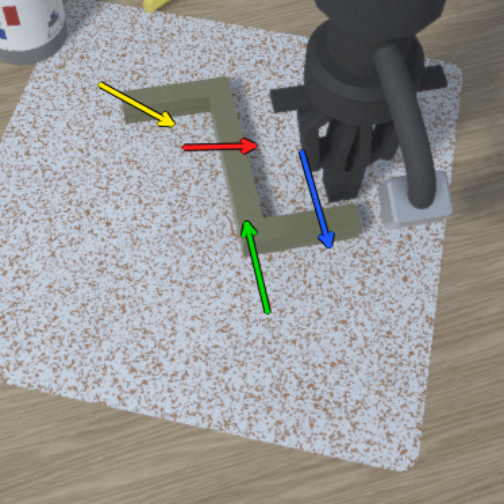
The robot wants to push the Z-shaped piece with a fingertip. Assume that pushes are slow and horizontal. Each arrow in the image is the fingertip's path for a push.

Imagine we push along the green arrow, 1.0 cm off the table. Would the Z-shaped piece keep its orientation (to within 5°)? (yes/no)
yes

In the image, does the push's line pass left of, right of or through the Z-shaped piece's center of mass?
Through it

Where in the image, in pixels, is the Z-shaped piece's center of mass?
[235, 161]
